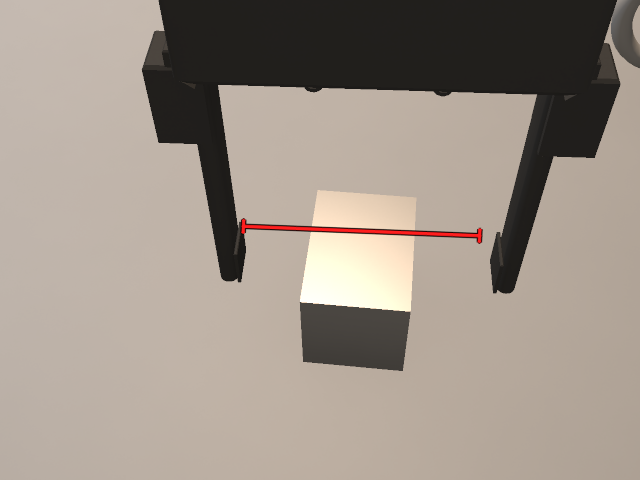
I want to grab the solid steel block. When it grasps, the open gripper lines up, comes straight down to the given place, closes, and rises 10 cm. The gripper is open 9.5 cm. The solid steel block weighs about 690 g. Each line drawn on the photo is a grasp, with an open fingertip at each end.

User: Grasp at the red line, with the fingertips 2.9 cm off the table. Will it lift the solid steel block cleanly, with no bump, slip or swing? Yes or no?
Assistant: Yes
